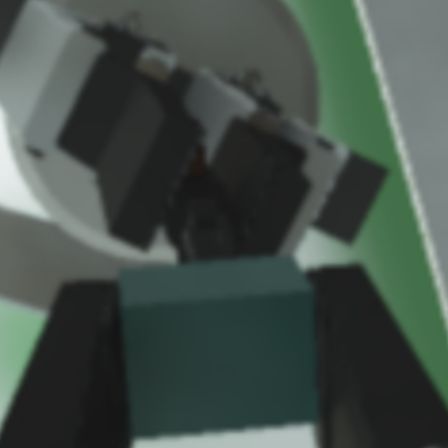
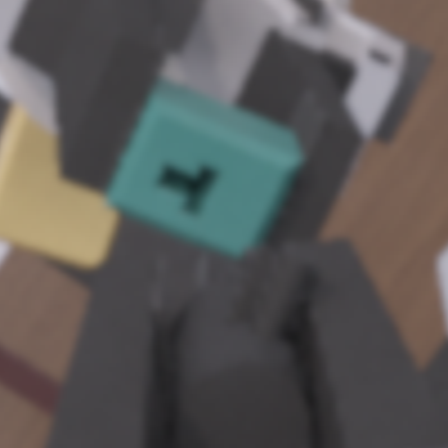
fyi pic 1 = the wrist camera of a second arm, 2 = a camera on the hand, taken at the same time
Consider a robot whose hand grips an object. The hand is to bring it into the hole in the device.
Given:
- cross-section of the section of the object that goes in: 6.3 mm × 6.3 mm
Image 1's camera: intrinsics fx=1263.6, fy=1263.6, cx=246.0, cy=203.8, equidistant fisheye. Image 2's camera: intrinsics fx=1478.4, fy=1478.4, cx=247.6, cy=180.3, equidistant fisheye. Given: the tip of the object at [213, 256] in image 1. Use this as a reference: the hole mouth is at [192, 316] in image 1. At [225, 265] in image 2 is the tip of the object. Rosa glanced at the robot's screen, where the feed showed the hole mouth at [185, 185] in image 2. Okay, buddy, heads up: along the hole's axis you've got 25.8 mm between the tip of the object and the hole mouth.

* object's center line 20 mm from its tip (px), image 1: [201, 225]
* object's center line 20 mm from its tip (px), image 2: [231, 323]
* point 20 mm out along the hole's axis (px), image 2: [186, 233]
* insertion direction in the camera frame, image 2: [-0.05, -0.28, 0.96]
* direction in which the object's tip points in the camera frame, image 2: [-0.05, -0.25, 0.97]
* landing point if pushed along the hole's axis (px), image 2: [219, 200]
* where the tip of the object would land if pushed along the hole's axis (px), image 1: [231, 313]

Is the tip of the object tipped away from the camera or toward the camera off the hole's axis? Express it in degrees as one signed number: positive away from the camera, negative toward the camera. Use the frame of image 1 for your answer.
-2

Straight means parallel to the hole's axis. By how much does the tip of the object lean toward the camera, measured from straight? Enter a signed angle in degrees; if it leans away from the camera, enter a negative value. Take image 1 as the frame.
2°

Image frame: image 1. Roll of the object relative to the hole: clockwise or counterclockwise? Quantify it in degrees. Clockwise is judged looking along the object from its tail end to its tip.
3° counterclockwise

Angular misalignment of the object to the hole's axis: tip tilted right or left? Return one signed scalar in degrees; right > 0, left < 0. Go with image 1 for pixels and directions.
1
